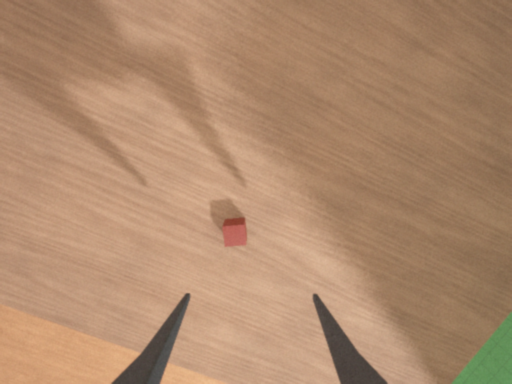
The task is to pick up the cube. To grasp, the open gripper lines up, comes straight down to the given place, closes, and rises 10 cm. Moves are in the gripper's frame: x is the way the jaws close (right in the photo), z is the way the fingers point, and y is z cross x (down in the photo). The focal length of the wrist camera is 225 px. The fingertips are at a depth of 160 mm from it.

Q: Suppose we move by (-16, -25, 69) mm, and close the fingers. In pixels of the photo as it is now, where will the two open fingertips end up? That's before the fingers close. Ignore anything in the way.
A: (191, 226) and (280, 227)

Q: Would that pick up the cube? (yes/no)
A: yes

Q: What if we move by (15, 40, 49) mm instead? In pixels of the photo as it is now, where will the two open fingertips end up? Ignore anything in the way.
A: (221, 297) and (311, 297)

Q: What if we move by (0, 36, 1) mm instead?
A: (193, 336) and (308, 336)
